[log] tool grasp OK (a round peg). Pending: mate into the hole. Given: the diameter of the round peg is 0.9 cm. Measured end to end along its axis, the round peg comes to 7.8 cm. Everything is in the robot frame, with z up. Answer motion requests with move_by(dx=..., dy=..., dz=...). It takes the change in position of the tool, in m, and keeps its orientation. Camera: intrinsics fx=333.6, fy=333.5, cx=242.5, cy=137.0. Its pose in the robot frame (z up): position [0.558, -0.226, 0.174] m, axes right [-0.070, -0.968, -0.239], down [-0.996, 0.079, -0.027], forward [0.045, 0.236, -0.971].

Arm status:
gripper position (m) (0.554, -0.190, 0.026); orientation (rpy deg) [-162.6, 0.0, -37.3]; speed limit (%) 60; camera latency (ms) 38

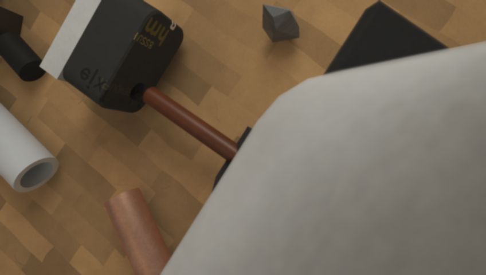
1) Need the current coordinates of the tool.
(0.554, -0.190, 0.026)

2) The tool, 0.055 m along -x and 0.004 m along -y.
move_by(dx=-0.055, dy=-0.004, dz=0.000)

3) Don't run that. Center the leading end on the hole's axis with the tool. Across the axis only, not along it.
move_by(dx=-0.002, dy=0.002, dz=-0.003)
